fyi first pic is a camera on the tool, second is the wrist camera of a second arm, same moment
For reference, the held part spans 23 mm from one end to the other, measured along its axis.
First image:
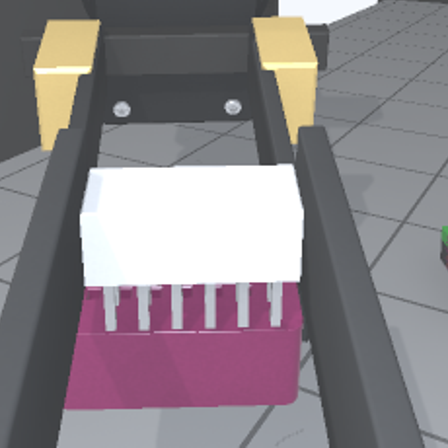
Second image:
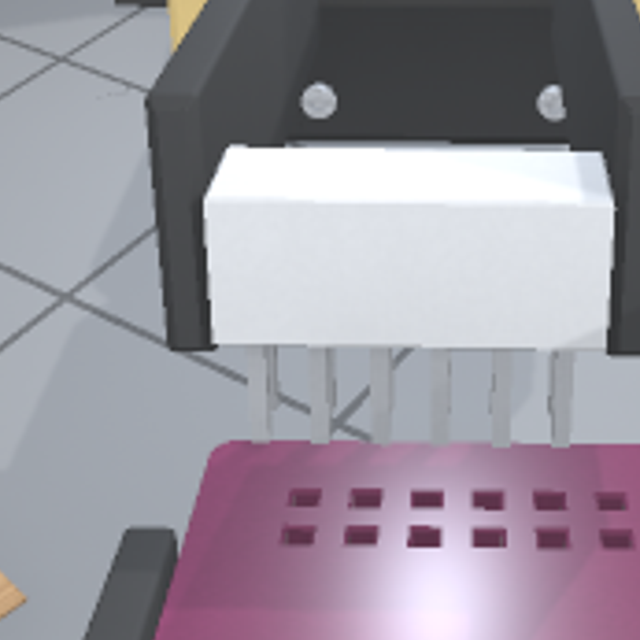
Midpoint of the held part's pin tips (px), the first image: [193, 312]
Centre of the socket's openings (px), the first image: [169, 280]
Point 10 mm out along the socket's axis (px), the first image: [169, 233]
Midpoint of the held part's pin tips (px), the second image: [411, 424]
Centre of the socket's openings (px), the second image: [457, 517]
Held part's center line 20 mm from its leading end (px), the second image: [411, 213]
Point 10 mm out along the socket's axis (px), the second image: [457, 412]
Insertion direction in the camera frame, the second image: [0.00, 0.91, 0.42]
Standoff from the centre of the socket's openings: 3 mm
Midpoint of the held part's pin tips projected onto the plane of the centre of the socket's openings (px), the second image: [412, 450]
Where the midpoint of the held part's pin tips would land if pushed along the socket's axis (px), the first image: [193, 325]

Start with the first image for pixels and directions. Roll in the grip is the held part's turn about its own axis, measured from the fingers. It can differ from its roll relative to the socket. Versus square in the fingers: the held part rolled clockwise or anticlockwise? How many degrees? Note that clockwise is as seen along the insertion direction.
0°

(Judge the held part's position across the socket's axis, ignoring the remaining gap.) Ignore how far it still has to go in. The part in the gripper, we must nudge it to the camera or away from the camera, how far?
Away from the camera, 10 mm.

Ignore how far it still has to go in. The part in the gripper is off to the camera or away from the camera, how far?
To the camera, 10 mm.

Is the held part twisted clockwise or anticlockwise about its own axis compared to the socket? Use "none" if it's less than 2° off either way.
none

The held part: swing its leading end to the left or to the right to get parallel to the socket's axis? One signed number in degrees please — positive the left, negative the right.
0

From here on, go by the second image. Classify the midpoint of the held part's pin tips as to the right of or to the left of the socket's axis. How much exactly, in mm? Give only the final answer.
Left, 4 mm

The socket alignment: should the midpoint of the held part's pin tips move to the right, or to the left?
Right

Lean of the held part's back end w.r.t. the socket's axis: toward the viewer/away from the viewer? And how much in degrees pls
0°
